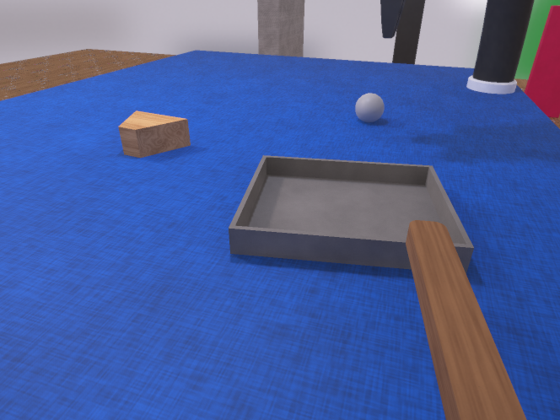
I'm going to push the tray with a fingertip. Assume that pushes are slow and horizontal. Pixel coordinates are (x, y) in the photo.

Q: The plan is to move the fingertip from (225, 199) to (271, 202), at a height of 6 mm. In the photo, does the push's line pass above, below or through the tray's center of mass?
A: Through it

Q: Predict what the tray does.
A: It slides along with almost no turn.
